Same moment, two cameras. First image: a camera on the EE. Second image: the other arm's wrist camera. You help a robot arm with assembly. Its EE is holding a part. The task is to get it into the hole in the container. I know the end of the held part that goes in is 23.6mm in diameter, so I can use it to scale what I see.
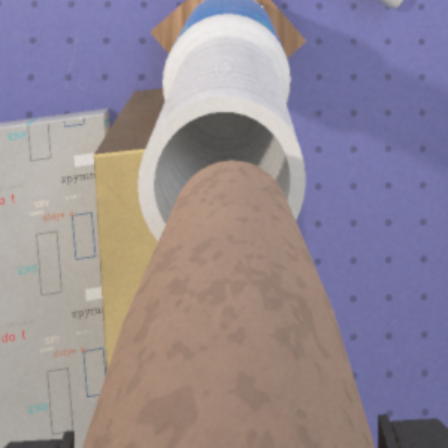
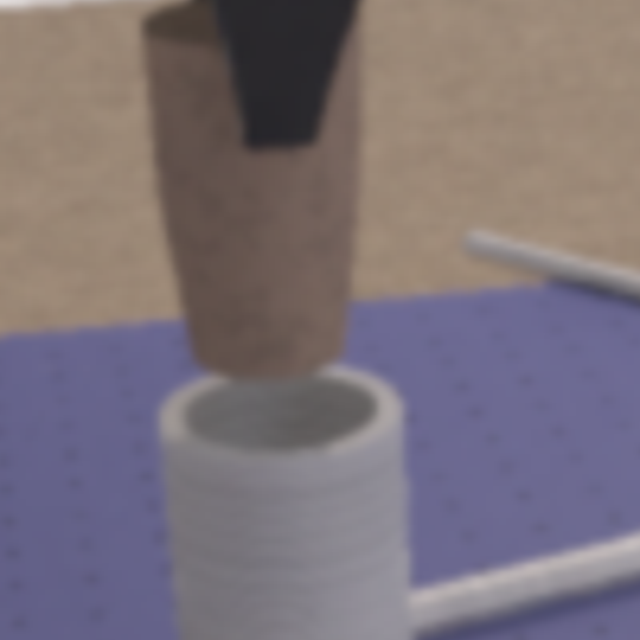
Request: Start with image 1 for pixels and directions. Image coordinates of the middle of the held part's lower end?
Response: (231, 221)

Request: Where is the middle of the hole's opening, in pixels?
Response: (222, 181)

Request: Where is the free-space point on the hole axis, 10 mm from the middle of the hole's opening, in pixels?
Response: (220, 221)

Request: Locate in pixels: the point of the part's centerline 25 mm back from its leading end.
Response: (229, 411)

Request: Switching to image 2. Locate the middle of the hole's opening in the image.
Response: (280, 410)

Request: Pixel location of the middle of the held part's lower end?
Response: (268, 351)

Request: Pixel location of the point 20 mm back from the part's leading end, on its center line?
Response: (259, 190)

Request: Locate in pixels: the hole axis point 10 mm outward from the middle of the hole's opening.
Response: (275, 332)

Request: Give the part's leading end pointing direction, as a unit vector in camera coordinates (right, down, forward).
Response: [-0.01, 0.95, 0.31]

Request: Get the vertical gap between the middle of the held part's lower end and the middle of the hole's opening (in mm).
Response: 8.3 mm

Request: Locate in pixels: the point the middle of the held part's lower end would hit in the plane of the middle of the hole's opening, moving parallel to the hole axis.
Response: (272, 416)

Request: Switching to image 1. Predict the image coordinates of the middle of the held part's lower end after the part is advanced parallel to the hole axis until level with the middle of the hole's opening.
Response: (231, 188)

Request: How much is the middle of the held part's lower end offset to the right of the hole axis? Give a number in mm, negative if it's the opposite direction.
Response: 1.6

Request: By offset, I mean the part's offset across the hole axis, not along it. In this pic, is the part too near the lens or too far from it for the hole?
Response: Too far

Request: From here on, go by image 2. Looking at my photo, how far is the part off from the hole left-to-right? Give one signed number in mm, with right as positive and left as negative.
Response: -1.0 mm

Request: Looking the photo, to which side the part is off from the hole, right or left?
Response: Left

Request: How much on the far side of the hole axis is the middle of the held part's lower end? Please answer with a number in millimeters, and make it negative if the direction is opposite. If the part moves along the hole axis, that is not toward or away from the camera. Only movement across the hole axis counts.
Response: -1.7

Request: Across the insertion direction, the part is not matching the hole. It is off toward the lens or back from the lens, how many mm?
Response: Toward the lens, 1.7 mm.
